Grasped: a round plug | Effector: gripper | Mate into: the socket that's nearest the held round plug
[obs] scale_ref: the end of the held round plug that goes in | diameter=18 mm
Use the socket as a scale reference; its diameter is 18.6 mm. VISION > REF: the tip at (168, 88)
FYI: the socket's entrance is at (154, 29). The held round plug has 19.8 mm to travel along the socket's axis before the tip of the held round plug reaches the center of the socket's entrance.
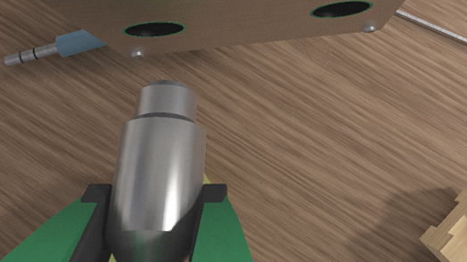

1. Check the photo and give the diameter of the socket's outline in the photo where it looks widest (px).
59
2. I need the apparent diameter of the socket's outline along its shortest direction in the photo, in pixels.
14
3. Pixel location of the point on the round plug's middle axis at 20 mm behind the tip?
(161, 152)
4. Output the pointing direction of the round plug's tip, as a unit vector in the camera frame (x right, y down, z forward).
[0.00, -0.86, 0.51]
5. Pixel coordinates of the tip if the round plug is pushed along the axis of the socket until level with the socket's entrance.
(164, 25)
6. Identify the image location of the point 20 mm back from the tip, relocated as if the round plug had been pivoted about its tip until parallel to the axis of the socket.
(172, 155)
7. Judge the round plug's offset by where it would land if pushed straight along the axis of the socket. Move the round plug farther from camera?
Yes
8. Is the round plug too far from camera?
No
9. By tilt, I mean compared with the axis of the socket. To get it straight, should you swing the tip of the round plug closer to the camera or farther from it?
closer
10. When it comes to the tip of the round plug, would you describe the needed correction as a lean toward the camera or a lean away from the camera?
Toward
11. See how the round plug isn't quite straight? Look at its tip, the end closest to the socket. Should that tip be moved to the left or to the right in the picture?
Left
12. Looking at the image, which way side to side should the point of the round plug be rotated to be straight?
Left
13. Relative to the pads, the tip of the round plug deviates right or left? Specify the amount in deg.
0.0 deg
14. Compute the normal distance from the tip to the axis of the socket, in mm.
5.3
